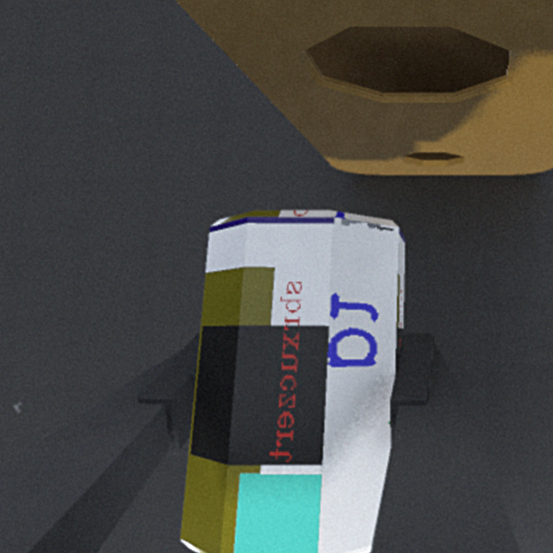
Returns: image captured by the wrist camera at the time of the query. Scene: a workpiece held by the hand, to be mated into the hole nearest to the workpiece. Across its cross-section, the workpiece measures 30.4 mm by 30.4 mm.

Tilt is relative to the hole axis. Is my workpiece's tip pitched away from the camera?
Yes.
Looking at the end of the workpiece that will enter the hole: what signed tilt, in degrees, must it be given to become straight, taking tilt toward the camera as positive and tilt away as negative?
2°
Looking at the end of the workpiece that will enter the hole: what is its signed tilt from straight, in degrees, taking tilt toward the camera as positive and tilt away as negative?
-2°
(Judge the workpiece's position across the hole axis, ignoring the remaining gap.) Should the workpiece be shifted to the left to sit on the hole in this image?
No
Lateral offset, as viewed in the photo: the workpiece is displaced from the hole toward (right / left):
Left
